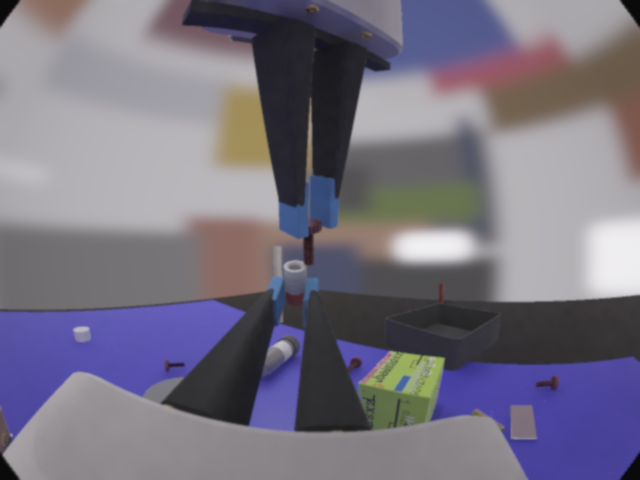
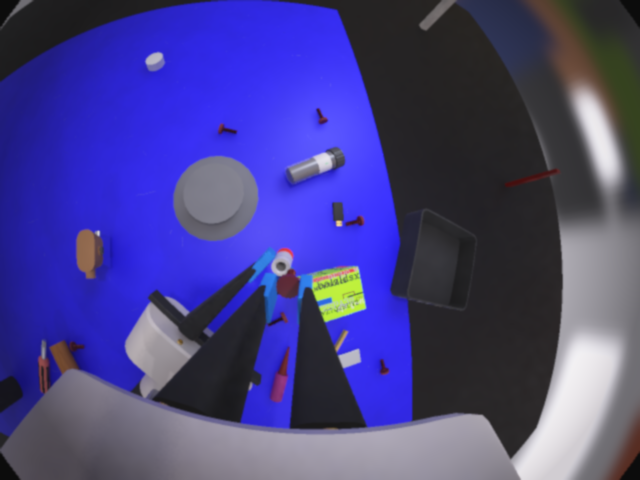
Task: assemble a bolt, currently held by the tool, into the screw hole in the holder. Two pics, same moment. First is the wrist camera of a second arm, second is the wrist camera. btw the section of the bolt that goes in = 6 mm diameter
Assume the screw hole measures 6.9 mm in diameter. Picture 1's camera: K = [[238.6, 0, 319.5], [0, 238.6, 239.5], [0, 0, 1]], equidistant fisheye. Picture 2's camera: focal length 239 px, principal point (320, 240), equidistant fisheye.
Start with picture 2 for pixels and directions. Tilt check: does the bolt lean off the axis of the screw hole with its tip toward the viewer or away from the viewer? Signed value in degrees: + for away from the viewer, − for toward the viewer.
2
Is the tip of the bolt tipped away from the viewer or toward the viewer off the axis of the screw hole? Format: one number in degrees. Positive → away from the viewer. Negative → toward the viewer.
2
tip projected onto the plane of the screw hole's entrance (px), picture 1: (308, 264)
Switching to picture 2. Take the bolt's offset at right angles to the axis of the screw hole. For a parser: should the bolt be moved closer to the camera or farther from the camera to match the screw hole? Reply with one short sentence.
It should be moved closer to the camera.
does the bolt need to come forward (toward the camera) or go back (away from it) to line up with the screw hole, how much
forward, 1.2 mm
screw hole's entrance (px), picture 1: (295, 266)
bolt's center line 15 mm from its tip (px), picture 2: (289, 281)
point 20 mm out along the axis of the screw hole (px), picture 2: (276, 280)
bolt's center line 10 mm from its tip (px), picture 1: (308, 247)
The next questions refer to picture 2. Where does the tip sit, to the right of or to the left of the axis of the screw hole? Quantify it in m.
0.0078 m right
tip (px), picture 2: (291, 272)
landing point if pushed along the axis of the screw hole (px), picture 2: (291, 272)
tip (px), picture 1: (308, 263)
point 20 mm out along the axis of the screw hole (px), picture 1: (294, 232)
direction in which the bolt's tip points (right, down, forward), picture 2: [-0.03, -0.23, 0.97]
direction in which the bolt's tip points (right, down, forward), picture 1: [0.00, 0.93, 0.37]
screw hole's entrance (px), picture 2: (280, 267)
